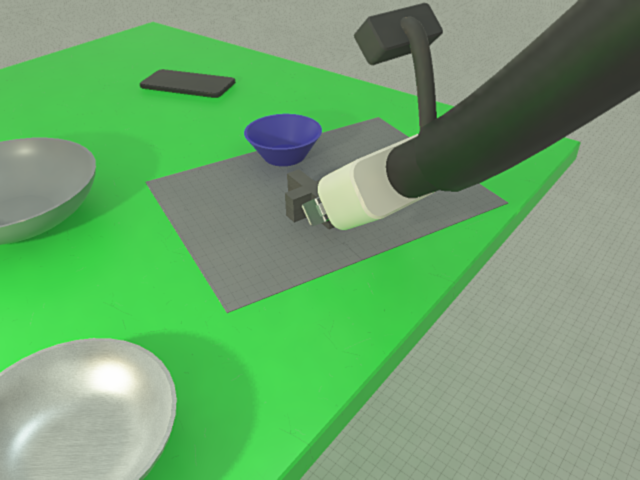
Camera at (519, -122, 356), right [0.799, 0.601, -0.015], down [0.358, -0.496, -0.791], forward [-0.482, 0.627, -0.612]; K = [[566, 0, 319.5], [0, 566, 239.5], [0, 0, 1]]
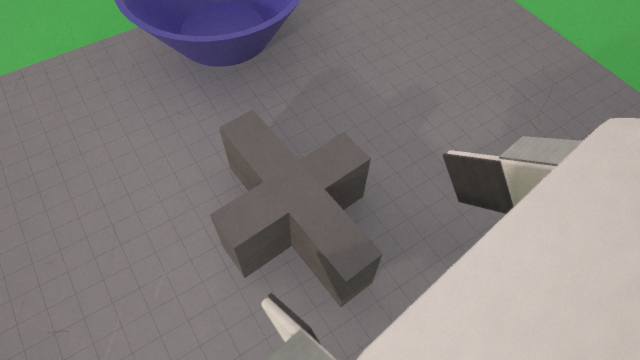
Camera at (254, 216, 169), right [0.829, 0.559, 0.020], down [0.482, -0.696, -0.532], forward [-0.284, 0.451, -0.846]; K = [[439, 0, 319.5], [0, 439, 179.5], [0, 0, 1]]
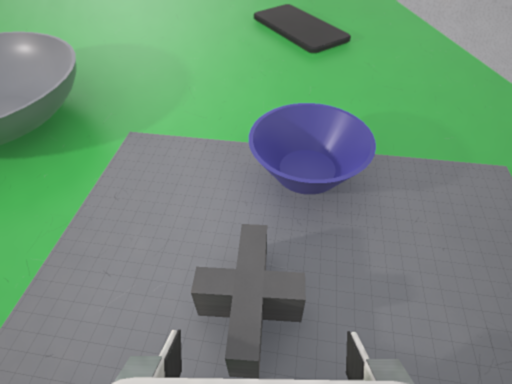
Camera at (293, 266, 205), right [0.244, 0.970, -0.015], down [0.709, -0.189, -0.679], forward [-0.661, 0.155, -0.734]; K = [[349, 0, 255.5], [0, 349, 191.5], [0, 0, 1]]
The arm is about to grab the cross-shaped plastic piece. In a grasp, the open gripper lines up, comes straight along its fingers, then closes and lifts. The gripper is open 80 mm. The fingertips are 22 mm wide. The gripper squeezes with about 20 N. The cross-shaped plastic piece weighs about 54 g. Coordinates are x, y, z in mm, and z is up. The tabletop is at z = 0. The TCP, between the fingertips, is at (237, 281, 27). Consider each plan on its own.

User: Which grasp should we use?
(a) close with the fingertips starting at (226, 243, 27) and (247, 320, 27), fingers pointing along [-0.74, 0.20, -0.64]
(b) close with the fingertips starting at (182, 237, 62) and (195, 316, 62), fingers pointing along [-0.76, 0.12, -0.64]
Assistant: (a)
